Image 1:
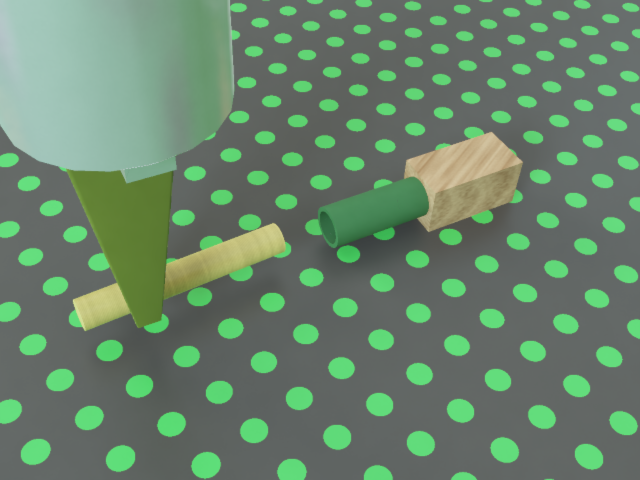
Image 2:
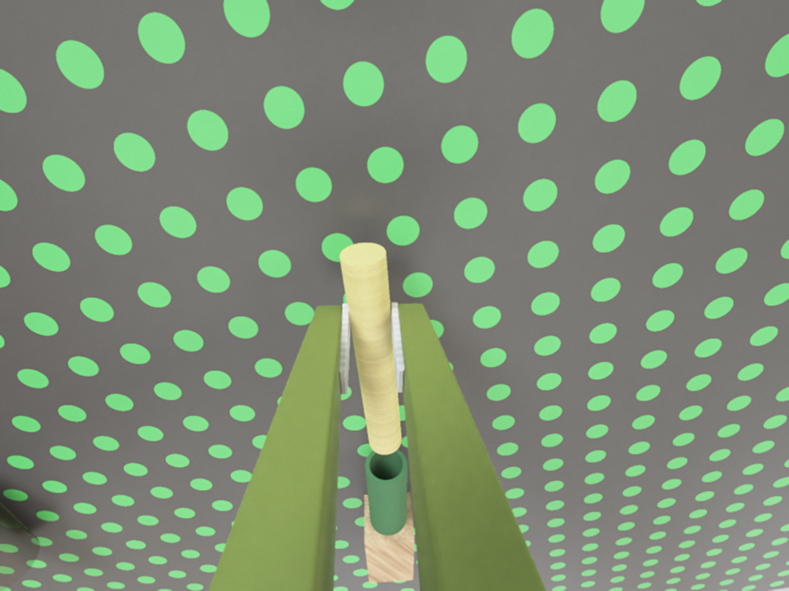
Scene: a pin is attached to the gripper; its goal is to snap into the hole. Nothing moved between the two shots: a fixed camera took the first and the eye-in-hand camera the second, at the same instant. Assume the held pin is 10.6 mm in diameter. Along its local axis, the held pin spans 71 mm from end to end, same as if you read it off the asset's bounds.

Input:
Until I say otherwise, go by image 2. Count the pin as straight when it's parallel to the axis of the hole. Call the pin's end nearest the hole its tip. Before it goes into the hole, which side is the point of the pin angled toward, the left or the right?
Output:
It's angled toward the right.
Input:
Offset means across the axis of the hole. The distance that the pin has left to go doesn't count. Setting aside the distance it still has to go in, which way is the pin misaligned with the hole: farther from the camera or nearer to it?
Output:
Nearer
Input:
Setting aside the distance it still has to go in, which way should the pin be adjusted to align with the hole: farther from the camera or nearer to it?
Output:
Farther
